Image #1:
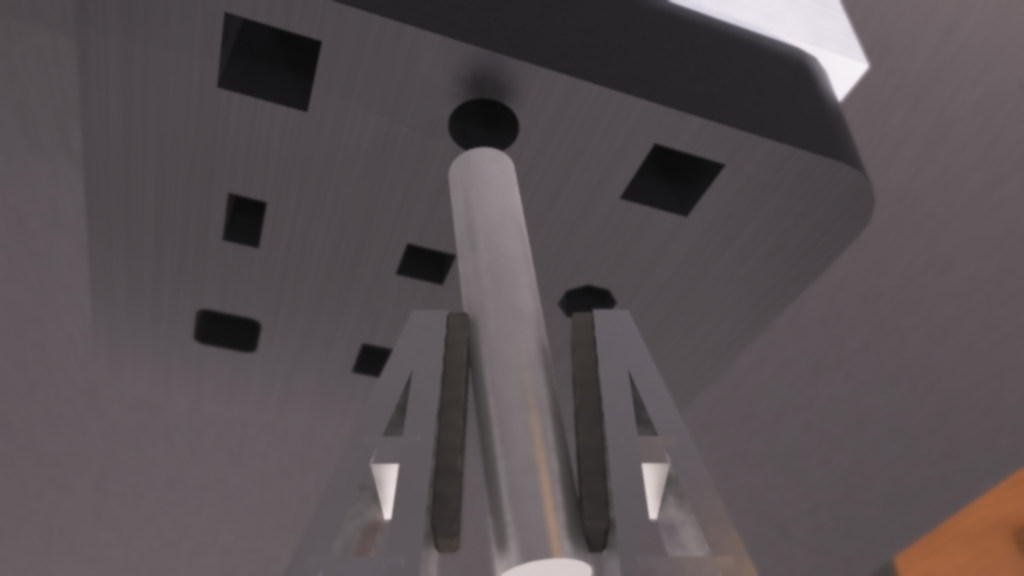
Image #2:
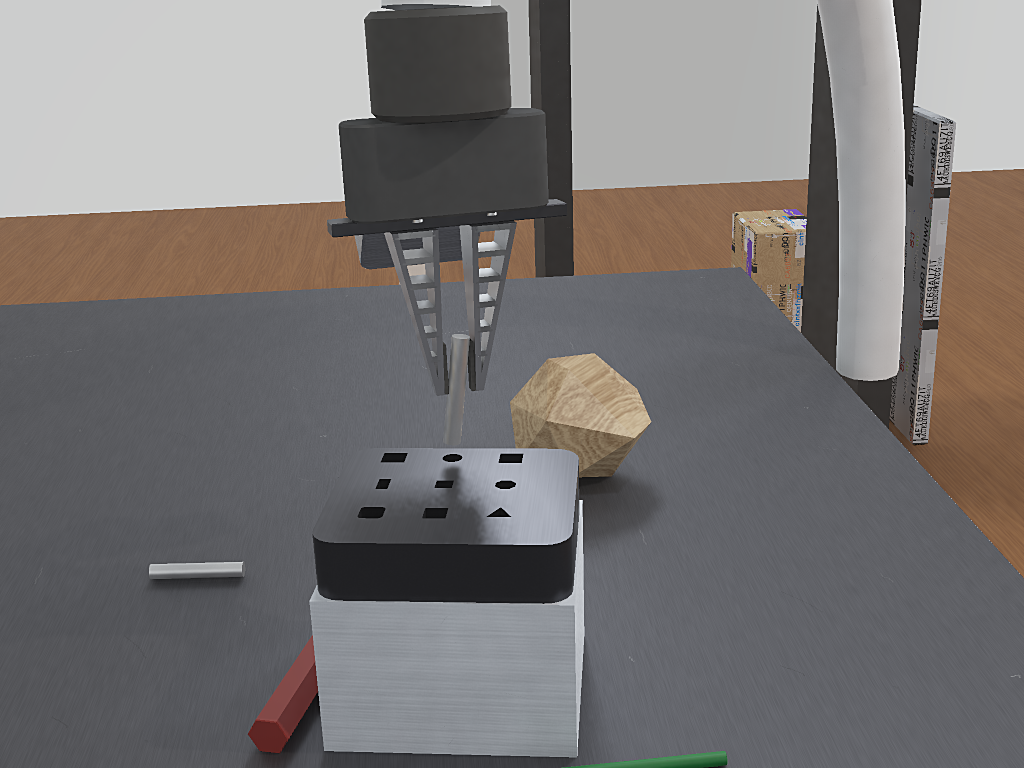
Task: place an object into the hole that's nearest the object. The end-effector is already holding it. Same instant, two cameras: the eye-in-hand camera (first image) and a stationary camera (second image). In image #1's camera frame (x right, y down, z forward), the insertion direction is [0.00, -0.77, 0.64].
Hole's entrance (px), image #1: [483, 127]
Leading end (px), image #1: [481, 173]
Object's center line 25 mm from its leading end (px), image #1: [505, 325]
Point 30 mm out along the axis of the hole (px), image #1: [475, 300]
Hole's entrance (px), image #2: [452, 457]
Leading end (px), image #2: [451, 442]
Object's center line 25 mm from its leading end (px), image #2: [456, 392]
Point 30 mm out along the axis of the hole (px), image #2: [449, 400]
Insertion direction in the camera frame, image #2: [0.03, 0.94, 0.35]
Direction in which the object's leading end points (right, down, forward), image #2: [-0.09, 0.95, 0.30]
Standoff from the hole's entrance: 8.6 mm
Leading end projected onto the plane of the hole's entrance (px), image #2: [452, 458]
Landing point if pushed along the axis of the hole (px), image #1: [483, 130]
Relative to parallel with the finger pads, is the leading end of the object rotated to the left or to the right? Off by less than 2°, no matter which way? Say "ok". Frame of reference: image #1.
Left
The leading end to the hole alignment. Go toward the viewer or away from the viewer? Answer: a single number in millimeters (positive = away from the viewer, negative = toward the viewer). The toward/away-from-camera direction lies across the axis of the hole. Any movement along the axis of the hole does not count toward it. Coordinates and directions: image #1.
-0.6
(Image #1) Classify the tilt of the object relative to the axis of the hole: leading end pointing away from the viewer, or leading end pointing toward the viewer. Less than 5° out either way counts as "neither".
neither
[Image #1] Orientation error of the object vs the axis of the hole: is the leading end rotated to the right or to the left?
Left
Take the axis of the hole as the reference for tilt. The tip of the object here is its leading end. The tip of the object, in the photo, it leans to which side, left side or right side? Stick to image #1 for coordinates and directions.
left
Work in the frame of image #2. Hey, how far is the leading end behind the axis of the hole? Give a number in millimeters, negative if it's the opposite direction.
-0.5
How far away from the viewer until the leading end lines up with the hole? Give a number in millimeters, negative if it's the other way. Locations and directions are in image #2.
0.5
